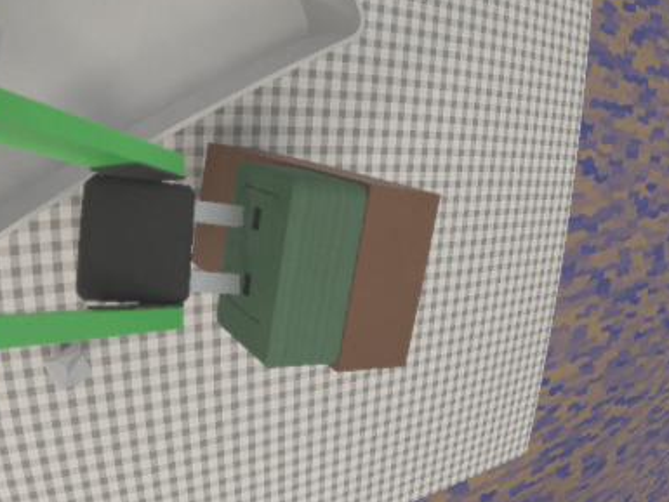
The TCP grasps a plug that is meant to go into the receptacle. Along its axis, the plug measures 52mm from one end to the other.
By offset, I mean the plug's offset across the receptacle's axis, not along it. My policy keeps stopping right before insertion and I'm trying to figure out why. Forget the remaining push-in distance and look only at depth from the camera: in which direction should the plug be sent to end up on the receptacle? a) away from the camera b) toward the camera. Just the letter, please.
b
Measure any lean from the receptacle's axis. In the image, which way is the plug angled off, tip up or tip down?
Tip down
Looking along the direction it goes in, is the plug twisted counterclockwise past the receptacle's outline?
Yes.
